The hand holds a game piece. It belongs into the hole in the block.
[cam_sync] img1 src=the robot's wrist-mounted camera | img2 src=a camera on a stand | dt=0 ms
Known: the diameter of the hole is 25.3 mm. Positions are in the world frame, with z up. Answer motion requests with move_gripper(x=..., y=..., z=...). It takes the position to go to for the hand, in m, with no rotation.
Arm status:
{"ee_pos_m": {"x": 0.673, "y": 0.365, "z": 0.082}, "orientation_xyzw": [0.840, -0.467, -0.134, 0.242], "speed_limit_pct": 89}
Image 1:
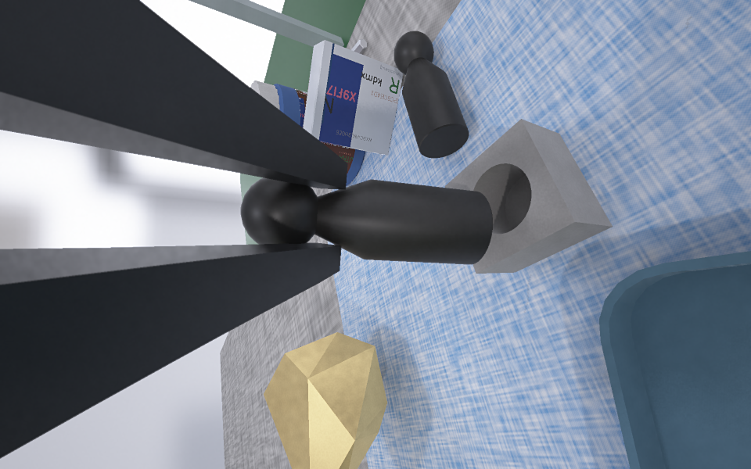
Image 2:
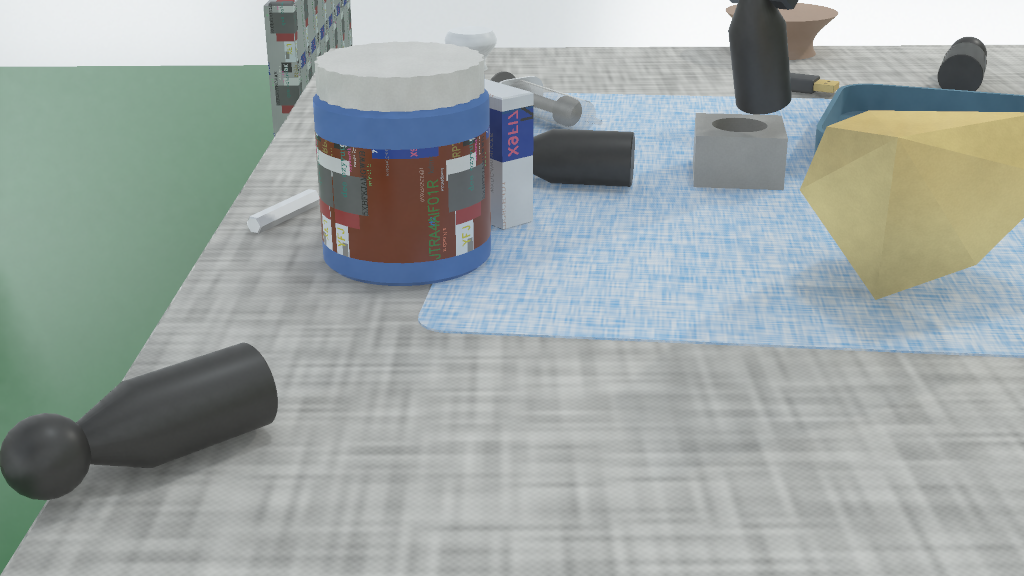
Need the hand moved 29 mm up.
move_gripper(x=0.673, y=0.365, z=0.111)
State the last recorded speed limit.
89%
